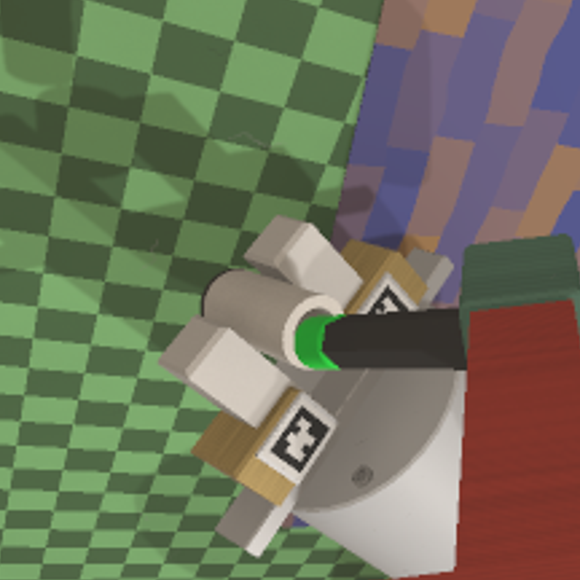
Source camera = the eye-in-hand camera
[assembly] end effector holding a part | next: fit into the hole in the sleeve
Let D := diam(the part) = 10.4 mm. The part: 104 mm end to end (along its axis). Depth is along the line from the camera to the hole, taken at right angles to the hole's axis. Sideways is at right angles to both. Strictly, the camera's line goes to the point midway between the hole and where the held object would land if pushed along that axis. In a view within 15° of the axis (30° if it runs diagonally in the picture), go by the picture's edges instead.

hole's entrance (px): (315, 332)
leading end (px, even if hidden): (314, 342)
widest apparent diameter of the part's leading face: 42 px
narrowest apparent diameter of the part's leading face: 37 px
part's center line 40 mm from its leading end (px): (442, 338)
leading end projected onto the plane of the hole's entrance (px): (284, 330)
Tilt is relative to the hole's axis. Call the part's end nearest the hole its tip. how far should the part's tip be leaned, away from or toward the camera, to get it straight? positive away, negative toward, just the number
-12°
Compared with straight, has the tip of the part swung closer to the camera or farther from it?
farther
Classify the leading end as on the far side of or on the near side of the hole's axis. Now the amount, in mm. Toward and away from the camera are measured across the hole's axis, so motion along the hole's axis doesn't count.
near side, 7.7 mm
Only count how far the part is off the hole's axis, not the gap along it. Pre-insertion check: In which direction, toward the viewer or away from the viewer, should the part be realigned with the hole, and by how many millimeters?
Away from the viewer, 7.7 mm
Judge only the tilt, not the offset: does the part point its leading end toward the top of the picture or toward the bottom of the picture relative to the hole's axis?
down
